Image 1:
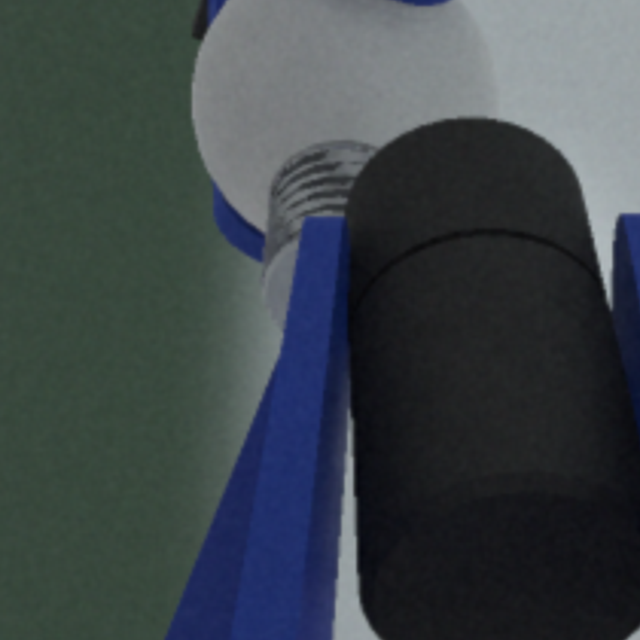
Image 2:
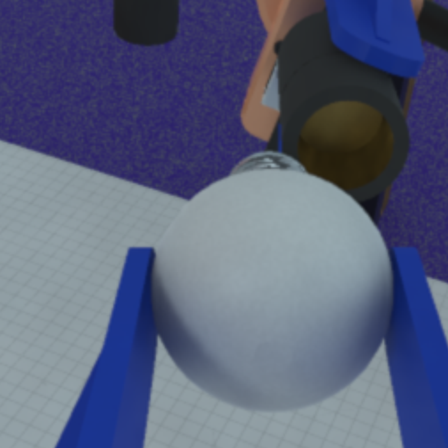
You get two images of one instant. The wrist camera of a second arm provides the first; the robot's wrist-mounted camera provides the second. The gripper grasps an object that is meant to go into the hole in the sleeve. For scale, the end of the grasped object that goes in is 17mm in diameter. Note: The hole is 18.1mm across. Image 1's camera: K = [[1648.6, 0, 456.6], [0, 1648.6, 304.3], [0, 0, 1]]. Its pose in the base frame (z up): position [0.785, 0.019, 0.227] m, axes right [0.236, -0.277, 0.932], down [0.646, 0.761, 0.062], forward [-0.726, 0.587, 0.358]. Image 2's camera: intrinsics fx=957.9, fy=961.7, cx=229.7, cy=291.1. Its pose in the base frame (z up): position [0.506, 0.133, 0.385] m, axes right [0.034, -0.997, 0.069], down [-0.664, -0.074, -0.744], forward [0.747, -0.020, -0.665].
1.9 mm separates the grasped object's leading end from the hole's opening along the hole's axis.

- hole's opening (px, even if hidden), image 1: (464, 219)
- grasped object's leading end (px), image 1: (340, 296)
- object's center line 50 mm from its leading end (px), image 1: (348, 58)
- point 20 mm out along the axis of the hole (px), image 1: (450, 112)
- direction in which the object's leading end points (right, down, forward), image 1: [0.04, 0.61, -0.79]
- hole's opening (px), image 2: (345, 146)
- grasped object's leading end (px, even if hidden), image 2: (268, 190)
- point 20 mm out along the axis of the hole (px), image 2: (354, 193)
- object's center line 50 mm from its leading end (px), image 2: (272, 327)
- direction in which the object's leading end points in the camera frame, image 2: [0.02, -0.49, 0.87]
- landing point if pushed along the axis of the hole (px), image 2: (268, 186)
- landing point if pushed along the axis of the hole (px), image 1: (341, 307)

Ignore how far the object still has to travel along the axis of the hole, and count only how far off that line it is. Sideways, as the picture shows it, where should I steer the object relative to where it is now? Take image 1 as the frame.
Further right

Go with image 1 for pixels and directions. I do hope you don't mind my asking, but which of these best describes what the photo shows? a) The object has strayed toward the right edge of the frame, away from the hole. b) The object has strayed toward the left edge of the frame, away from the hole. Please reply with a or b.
b

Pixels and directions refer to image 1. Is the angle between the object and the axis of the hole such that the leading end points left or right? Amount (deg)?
left, 2°

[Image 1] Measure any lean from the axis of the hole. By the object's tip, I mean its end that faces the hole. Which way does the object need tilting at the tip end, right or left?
Right

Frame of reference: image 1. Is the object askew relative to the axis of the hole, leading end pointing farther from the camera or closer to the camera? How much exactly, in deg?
closer, 1°

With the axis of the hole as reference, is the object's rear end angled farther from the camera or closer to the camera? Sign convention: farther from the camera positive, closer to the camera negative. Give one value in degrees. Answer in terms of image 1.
+1

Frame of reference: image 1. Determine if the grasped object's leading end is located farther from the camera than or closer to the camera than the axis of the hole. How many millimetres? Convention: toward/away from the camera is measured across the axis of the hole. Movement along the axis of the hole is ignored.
farther, 9.9 mm

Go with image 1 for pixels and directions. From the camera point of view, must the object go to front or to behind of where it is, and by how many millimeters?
To front, 9.9 mm
